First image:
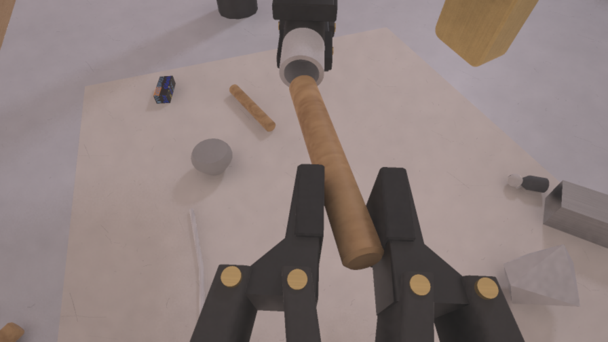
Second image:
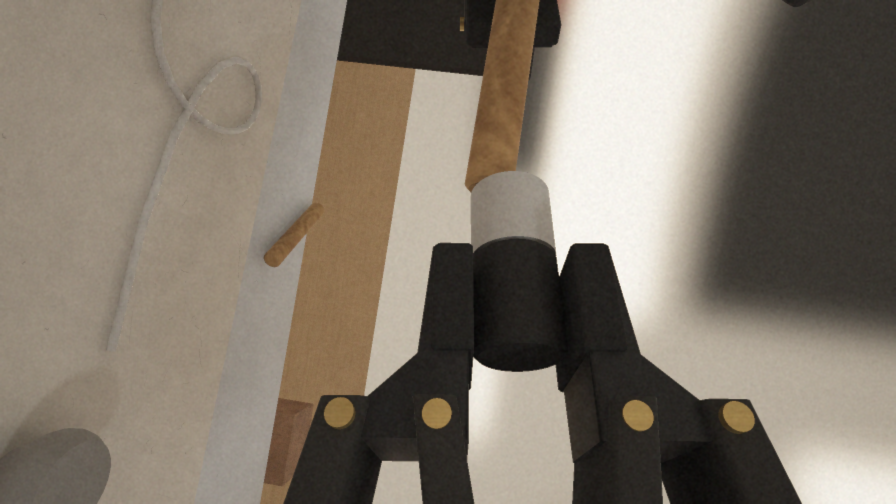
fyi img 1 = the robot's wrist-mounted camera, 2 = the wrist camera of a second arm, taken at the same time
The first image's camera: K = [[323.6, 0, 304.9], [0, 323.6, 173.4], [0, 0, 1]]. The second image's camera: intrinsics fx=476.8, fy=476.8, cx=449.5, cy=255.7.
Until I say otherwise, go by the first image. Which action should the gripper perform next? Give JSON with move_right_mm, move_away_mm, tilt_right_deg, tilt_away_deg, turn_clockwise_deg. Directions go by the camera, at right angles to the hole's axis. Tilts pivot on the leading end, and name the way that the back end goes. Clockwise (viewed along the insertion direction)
{"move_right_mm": -0.6, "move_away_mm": -5.1, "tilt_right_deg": -14, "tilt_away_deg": 10, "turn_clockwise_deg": 0}
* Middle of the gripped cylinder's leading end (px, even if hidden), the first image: [302, 85]
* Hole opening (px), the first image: [301, 74]
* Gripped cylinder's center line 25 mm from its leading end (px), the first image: [315, 124]
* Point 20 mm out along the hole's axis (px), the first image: [299, 110]
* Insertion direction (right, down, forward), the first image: [0.04, -0.85, 0.52]
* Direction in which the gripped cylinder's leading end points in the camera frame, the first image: [-0.21, -0.75, 0.63]
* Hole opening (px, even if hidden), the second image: [509, 197]
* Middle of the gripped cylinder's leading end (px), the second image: [488, 191]
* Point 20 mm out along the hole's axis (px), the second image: [505, 136]
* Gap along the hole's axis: 1.5 mm
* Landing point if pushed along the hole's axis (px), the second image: [488, 196]
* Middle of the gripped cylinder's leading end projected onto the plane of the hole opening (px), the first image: [302, 83]
